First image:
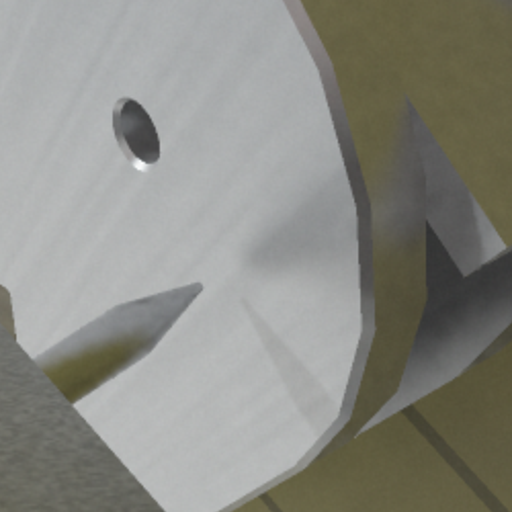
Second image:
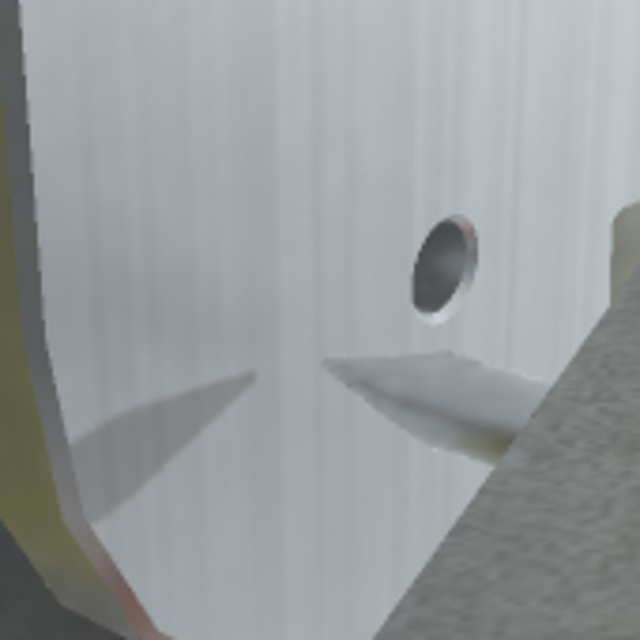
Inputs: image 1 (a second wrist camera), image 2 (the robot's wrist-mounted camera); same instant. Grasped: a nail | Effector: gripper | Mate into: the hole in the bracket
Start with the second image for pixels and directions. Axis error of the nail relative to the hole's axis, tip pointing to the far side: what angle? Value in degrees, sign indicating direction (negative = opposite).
5
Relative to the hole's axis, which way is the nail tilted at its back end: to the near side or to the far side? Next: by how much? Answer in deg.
5° to the near side
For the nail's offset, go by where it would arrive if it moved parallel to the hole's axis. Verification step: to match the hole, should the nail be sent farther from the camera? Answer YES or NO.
YES
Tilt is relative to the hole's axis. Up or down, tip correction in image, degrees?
Up 2°
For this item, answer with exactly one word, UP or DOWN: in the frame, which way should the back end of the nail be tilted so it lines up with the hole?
DOWN
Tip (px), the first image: (200,285)
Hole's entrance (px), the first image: (135,134)
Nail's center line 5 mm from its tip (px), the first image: (119,338)
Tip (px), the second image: (326,364)
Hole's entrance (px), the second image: (445,270)
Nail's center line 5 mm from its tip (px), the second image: (458,405)
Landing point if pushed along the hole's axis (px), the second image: (289,350)
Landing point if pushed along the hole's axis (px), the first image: (222,273)
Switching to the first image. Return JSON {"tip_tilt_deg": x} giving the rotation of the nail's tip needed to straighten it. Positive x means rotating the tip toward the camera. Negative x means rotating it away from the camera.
{"tip_tilt_deg": -4}
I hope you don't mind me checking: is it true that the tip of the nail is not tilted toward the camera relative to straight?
No
